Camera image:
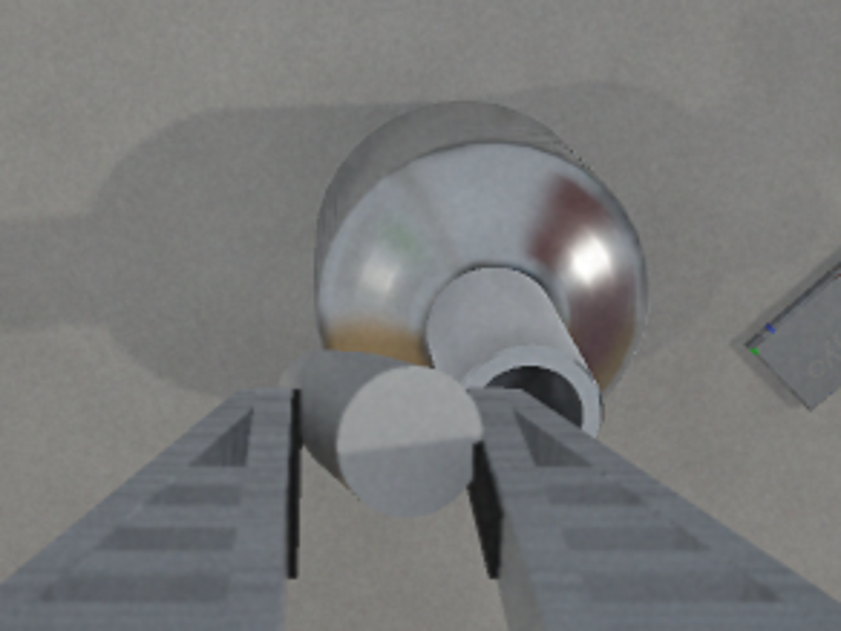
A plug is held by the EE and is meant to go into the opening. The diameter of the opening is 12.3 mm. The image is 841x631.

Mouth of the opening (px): x=526, y=418
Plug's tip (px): x=321, y=394
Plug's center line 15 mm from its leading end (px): x=362, y=416
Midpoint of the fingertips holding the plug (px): x=379, y=416
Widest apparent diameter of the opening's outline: 114 px
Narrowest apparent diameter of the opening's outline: 102 px
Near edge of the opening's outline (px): x=517, y=367
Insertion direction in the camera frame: [0.00, -0.34, 0.94]
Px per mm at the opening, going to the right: 9.3
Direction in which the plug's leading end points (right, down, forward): [-0.25, -0.10, 0.96]
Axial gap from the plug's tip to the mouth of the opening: 6.8 mm
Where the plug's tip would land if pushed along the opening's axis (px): x=320, y=370
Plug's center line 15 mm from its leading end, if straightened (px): x=321, y=456
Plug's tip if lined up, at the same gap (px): x=536, y=444
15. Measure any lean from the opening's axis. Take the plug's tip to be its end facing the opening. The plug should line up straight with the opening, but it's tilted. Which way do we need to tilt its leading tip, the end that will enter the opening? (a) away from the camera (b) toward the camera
b
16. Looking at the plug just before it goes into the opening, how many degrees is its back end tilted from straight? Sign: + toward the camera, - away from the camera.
+11°
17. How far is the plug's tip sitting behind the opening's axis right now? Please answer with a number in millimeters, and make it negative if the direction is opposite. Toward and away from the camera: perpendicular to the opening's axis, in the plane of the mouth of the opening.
-10.4
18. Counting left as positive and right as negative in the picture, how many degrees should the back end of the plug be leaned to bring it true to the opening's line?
17°
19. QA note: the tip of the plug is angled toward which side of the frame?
Left
